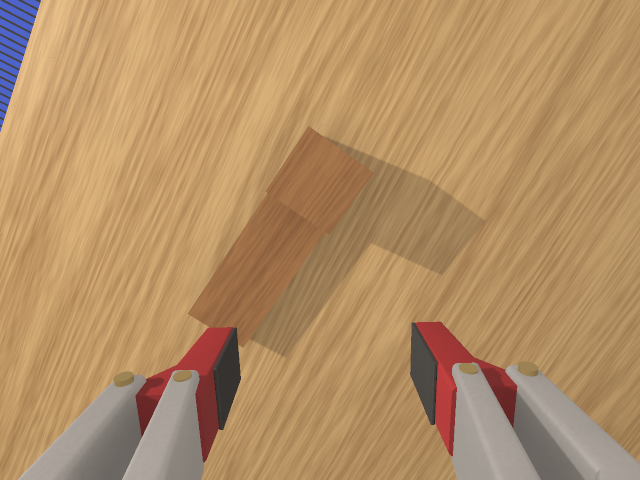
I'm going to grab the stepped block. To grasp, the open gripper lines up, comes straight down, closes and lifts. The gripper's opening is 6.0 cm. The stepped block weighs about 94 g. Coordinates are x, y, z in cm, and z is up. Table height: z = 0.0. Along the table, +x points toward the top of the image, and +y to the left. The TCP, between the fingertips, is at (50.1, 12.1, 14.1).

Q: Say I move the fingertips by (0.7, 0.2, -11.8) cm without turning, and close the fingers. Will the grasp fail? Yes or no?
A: Yes

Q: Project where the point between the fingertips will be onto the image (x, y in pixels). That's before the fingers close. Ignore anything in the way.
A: (318, 249)

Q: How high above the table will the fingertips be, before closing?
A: 2.3 cm

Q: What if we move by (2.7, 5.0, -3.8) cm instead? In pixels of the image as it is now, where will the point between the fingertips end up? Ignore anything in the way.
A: (207, 249)

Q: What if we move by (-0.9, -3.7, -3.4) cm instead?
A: (406, 330)

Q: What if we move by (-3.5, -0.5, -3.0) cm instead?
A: (334, 387)

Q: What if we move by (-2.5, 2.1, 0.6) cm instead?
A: (263, 426)

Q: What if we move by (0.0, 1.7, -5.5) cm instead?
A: (289, 294)

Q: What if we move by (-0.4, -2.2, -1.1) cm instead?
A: (382, 346)

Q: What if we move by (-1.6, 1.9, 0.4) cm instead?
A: (271, 397)

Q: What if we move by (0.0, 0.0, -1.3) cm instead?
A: (324, 333)
